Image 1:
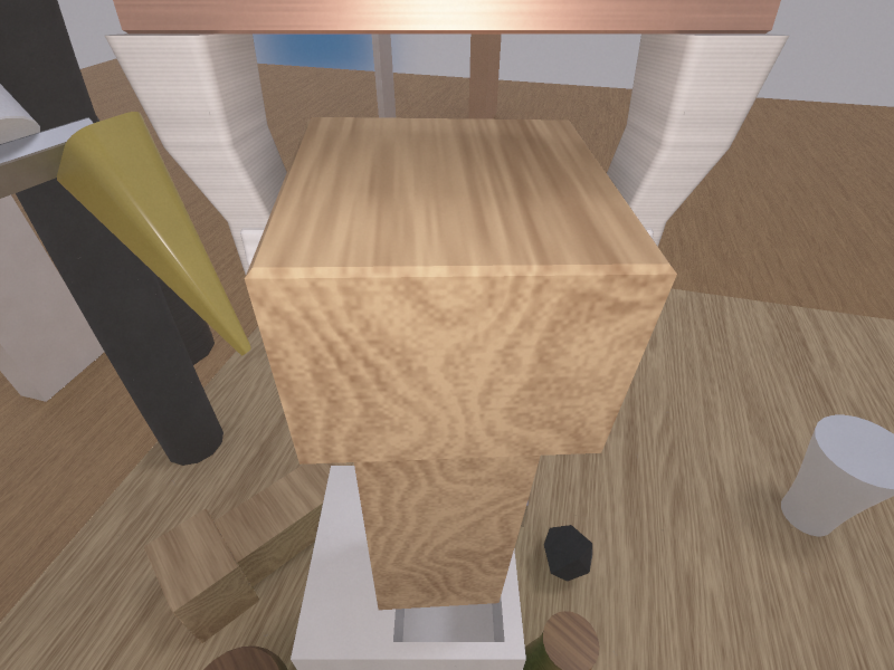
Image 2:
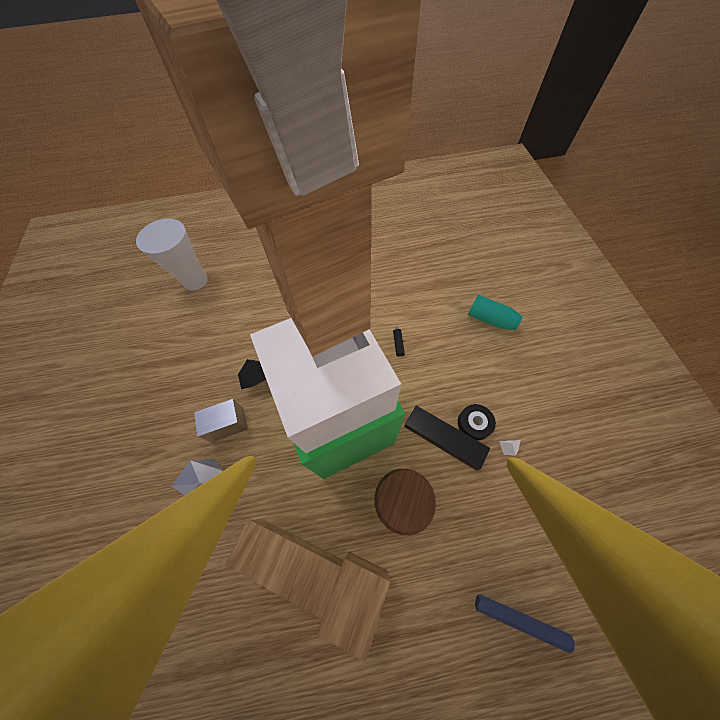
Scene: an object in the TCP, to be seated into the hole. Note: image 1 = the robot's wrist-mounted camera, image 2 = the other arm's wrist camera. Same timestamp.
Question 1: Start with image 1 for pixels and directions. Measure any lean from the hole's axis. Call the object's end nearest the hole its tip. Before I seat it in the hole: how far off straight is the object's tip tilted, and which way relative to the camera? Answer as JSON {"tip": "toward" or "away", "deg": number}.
{"tip": "away", "deg": 2}

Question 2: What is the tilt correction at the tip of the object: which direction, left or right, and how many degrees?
Right, 2°

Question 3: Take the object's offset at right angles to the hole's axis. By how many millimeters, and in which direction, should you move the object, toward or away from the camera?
2.1 mm toward the camera

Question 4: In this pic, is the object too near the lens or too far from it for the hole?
Too far

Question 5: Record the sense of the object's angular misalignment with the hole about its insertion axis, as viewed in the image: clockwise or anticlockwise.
anticlockwise

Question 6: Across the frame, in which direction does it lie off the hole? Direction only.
left

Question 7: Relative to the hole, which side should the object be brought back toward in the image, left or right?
Right

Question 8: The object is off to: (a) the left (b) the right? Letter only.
a

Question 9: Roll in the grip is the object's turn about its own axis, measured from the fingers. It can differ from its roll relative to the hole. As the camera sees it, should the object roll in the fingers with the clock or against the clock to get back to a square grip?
with the clock

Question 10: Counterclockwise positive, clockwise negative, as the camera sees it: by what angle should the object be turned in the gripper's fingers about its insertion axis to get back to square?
-4°

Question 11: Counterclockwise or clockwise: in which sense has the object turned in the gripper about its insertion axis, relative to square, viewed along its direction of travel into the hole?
Counterclockwise
